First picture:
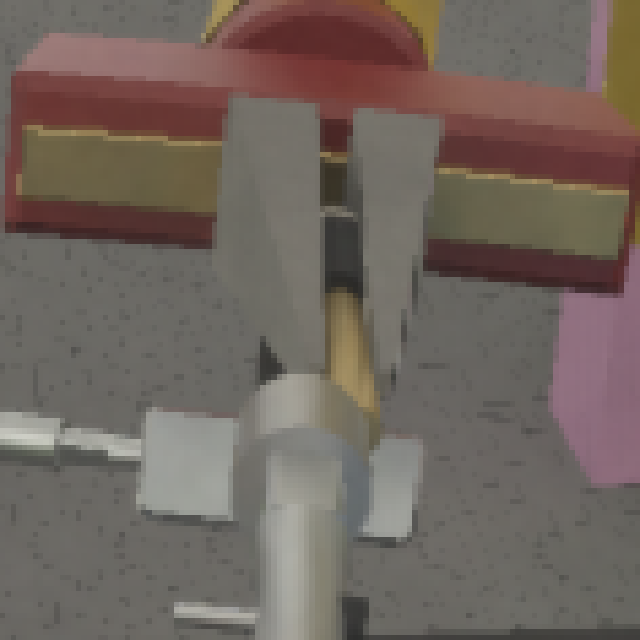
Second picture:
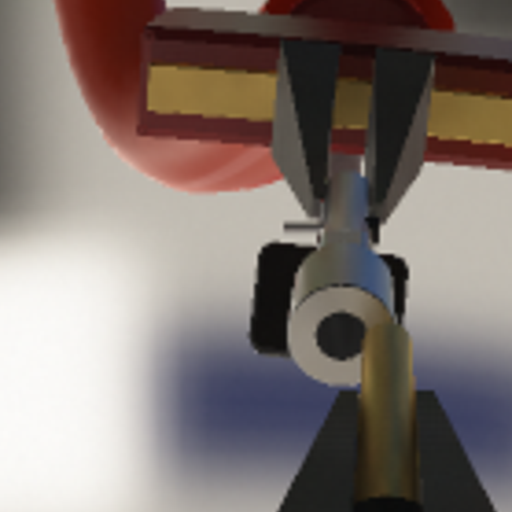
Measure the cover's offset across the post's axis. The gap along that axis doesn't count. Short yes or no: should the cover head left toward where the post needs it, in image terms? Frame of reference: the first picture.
No

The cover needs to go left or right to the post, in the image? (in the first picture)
Right

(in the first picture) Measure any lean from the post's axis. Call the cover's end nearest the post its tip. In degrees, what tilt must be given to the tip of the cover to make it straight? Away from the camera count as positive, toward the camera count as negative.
-2°

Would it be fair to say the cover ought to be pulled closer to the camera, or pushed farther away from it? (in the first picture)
pushed

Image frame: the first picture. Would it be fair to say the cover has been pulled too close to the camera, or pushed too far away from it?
pulled
